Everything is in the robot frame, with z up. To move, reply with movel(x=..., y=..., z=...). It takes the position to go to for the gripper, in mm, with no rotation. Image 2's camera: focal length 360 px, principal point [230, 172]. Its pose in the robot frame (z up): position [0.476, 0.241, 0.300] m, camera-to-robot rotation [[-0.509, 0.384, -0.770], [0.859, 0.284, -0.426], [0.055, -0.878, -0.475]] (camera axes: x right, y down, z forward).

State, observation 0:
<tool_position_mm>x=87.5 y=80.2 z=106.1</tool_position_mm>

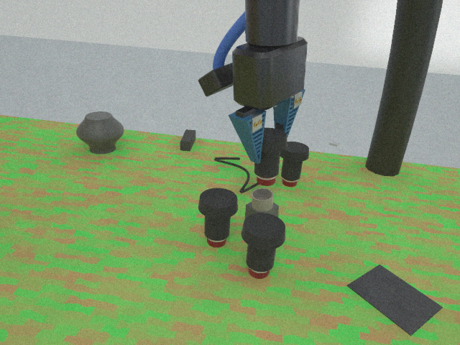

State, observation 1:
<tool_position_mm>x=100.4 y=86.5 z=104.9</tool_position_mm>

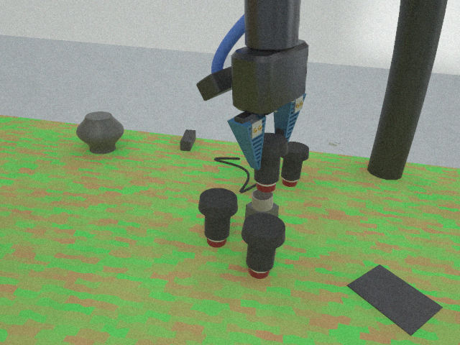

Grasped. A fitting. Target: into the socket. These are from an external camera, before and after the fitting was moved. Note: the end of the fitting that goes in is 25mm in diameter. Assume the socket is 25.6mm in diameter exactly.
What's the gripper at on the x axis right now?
100.4 mm
